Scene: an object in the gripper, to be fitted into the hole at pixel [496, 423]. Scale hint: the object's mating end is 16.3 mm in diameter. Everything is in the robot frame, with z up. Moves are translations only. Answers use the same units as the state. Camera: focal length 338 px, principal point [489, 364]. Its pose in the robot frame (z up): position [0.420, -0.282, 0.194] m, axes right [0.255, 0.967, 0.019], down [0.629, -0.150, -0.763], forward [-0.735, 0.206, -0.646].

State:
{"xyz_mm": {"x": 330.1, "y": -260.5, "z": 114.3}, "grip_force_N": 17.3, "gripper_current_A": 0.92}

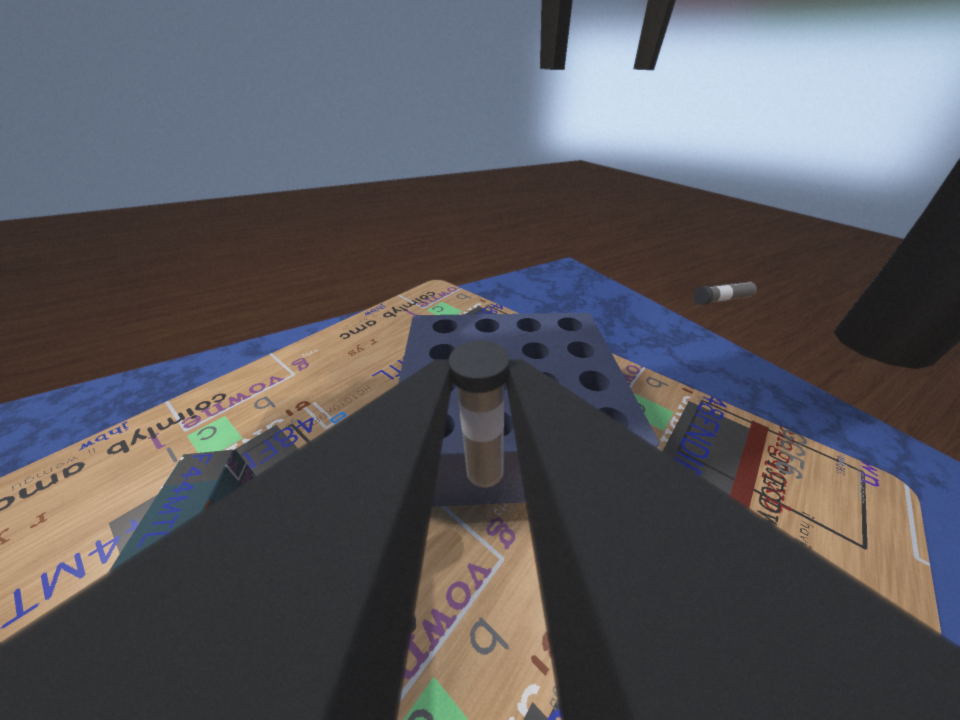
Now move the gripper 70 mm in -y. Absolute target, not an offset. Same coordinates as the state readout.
{"x": 330.1, "y": -330.5, "z": 114.3}
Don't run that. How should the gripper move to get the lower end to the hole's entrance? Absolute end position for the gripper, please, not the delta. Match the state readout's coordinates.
{"x": 304.1, "y": -248.0, "z": 113.8}
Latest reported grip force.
17.3 N
